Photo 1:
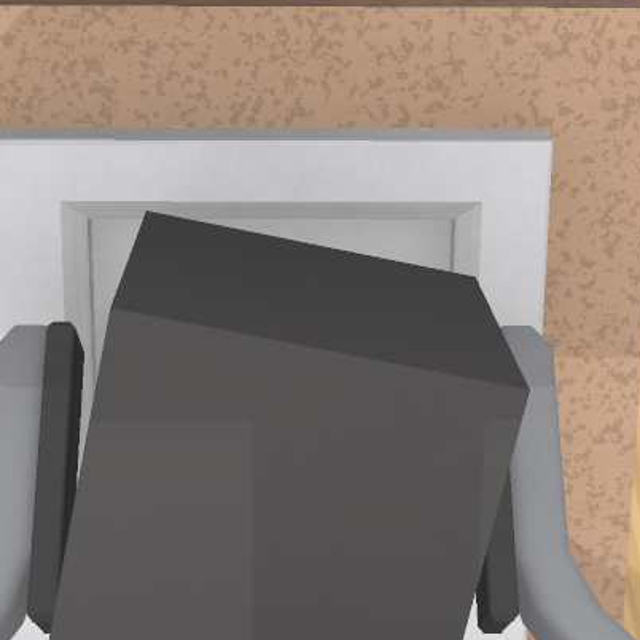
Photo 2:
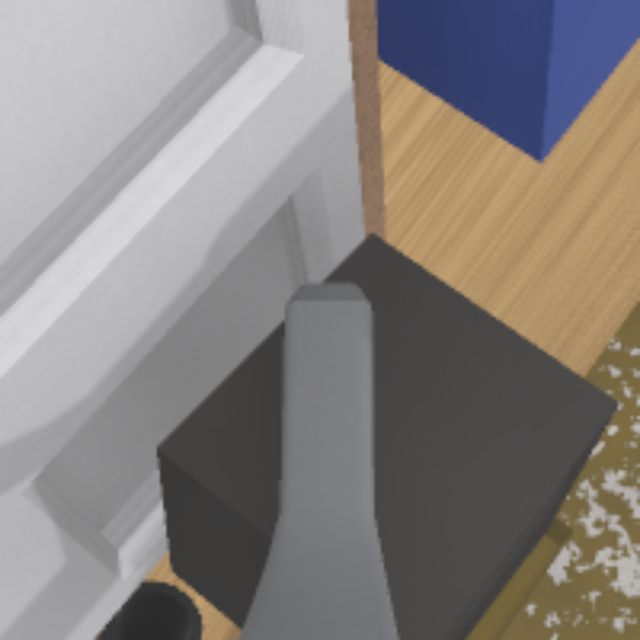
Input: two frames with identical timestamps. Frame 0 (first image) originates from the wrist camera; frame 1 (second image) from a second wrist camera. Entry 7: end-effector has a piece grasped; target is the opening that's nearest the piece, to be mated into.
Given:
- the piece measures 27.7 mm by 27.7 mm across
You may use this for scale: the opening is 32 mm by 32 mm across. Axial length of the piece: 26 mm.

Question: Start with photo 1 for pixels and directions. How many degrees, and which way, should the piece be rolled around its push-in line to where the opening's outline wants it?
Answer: 12° counterclockwise.

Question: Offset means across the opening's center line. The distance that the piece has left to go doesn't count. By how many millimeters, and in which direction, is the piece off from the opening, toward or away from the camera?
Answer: 2.0 mm toward the camera

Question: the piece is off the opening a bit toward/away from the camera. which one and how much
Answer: toward, 2.0 mm

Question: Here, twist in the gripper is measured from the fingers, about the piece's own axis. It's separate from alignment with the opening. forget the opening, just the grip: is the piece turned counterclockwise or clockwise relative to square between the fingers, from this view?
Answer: clockwise

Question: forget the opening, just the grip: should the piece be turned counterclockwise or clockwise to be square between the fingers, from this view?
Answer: counterclockwise
